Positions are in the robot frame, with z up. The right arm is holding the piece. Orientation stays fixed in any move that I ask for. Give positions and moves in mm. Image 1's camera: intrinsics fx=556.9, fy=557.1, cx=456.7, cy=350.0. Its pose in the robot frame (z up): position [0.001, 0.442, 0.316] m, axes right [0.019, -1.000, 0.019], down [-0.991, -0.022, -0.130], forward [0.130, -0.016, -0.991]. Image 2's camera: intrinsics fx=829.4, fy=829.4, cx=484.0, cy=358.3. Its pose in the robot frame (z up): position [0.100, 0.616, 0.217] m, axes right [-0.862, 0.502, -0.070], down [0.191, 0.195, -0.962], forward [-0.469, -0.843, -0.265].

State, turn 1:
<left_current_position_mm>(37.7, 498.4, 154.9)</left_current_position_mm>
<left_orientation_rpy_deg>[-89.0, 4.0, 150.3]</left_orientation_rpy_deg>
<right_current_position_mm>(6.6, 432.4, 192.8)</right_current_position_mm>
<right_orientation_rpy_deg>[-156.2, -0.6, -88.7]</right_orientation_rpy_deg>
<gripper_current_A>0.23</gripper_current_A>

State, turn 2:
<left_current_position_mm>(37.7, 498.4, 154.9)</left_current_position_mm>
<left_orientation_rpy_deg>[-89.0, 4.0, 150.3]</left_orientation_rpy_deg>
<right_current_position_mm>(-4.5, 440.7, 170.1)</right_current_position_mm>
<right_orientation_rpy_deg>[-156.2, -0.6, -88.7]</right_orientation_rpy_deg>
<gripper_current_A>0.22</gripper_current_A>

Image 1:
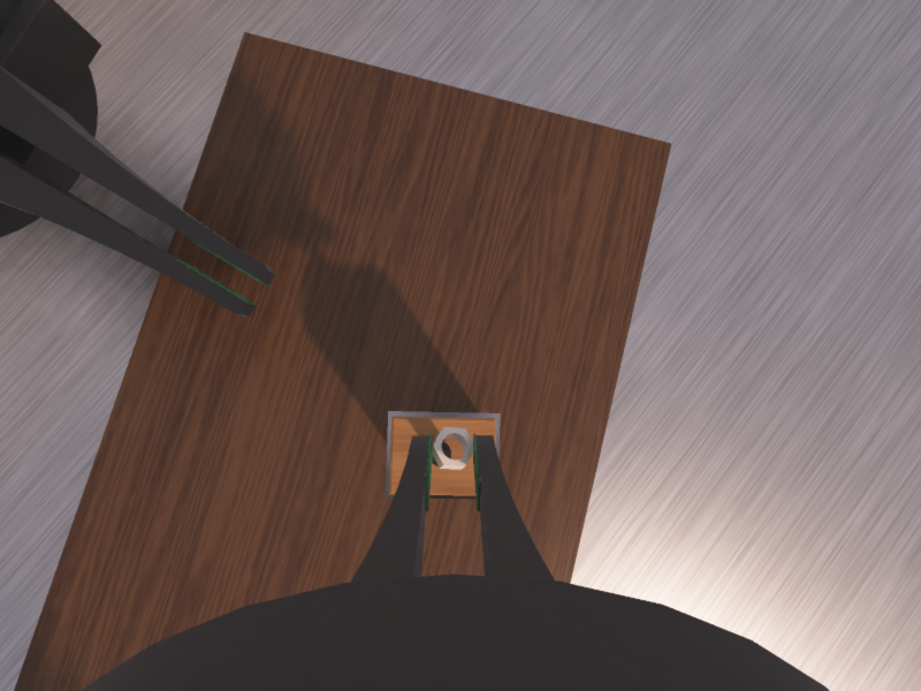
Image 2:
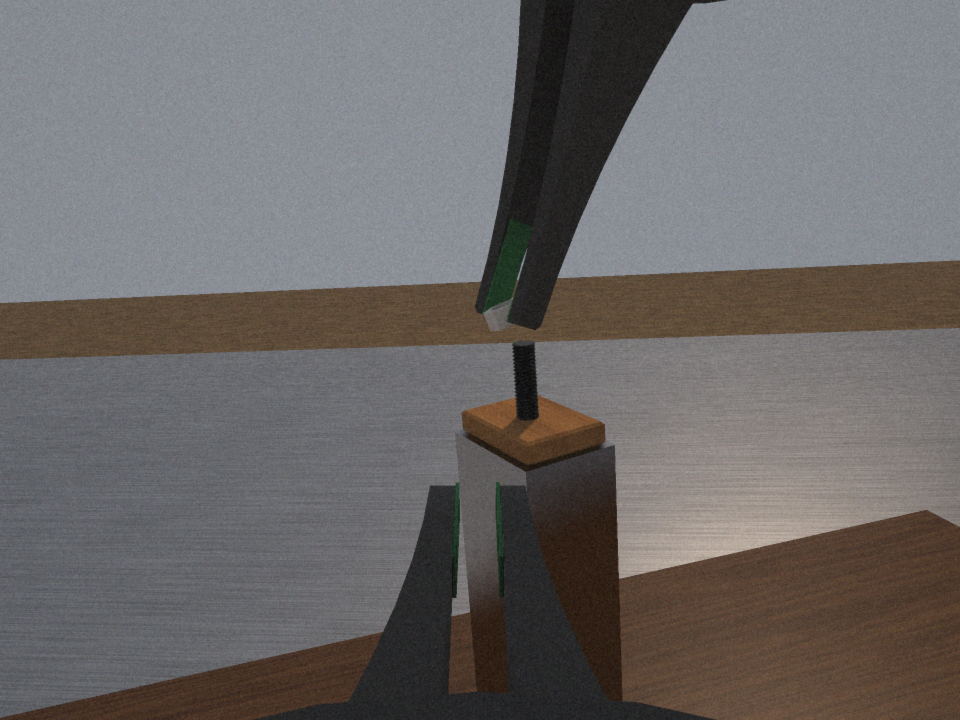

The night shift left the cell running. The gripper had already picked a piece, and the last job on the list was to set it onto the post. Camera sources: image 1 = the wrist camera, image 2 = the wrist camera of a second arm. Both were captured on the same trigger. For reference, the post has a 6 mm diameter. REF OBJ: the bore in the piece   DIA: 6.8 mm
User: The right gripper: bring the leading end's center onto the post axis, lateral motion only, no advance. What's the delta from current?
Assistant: (-1.7, 2.5, 0.0)
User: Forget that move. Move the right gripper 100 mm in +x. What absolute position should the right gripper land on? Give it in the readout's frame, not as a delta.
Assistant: (95.5, 440.7, 170.1)
